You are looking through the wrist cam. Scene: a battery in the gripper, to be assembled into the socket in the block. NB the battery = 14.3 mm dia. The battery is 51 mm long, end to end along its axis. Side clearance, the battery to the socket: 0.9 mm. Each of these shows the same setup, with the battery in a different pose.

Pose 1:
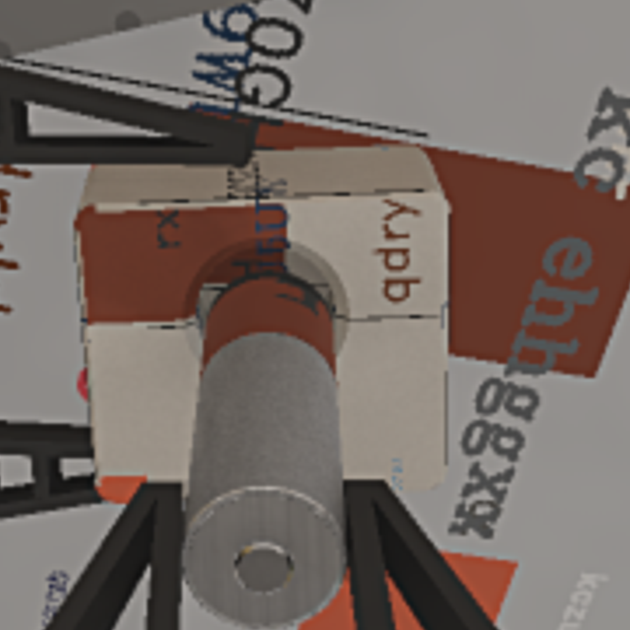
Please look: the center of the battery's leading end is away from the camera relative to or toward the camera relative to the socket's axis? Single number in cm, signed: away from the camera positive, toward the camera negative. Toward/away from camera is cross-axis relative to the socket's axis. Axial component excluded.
-0.1
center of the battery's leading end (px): (269, 328)
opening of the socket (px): (266, 317)

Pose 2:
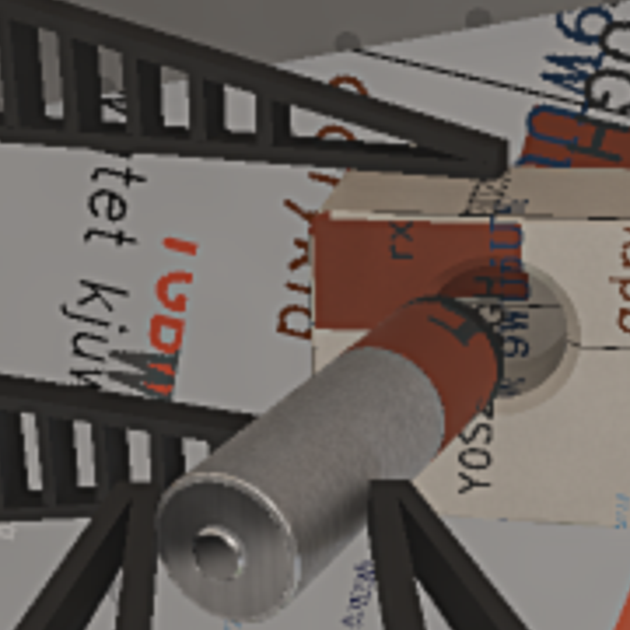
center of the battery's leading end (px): (444, 356)
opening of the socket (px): (494, 337)

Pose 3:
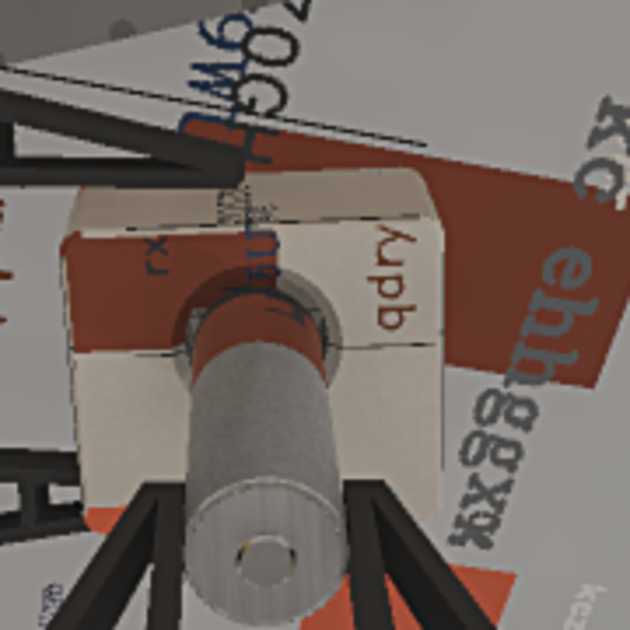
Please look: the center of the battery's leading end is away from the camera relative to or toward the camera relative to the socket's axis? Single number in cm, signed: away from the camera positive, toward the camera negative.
0.0
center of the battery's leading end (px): (257, 346)
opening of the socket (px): (257, 345)

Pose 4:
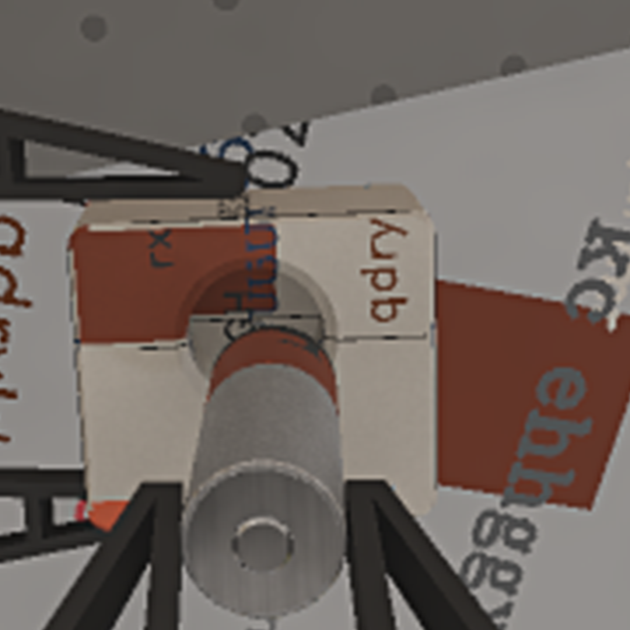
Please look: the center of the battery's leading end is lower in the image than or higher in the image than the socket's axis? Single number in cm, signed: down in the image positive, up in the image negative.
0.4
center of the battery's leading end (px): (273, 385)
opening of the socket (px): (256, 337)

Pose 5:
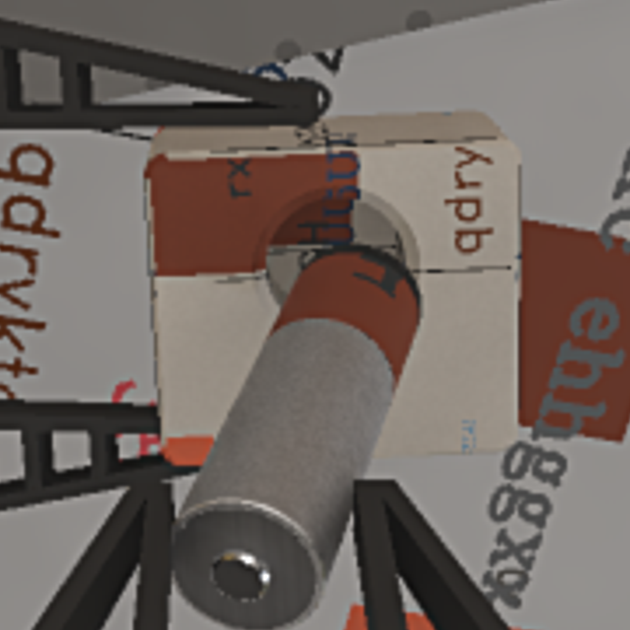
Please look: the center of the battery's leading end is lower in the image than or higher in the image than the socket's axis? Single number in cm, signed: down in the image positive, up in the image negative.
0.1
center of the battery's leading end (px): (358, 300)
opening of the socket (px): (336, 269)

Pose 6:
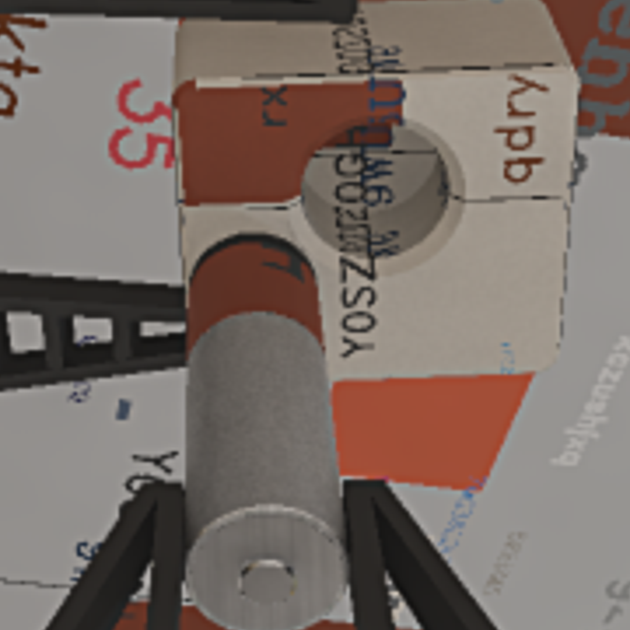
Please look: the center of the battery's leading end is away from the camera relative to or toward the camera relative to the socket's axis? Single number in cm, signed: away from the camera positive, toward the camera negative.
0.9
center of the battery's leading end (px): (252, 288)
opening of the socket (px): (376, 198)

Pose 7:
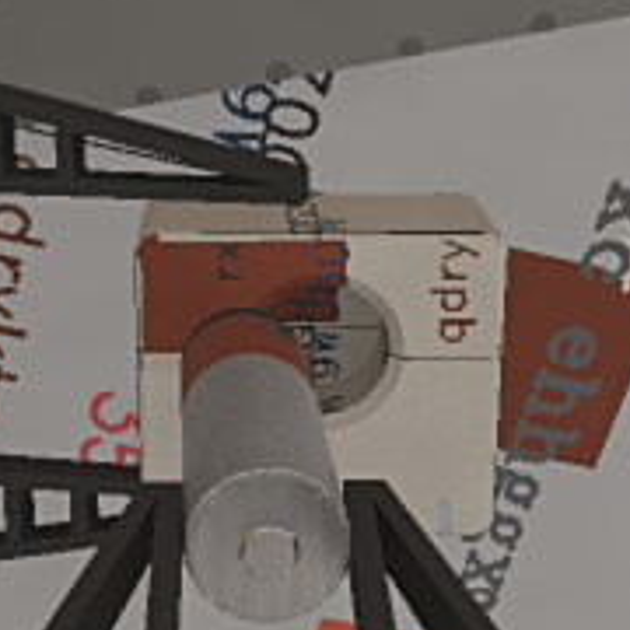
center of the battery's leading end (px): (243, 367)
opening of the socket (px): (321, 353)

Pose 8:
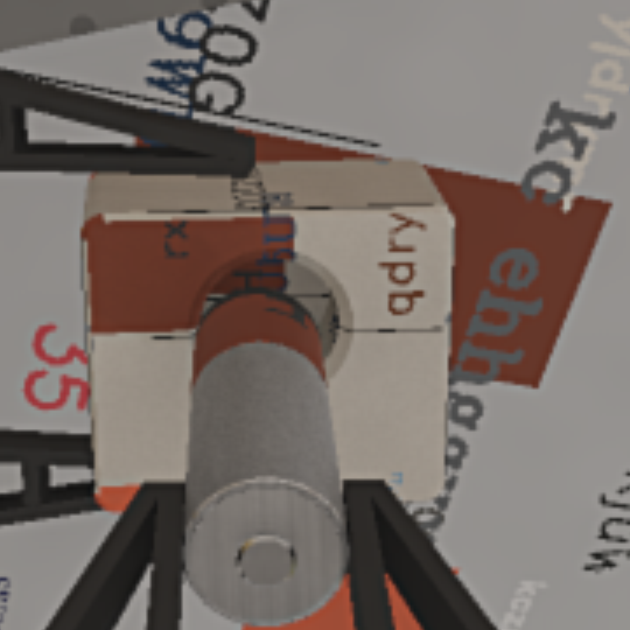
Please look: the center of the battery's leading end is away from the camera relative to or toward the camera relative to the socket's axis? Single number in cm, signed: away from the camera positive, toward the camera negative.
0.0
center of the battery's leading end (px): (257, 346)
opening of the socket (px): (270, 328)
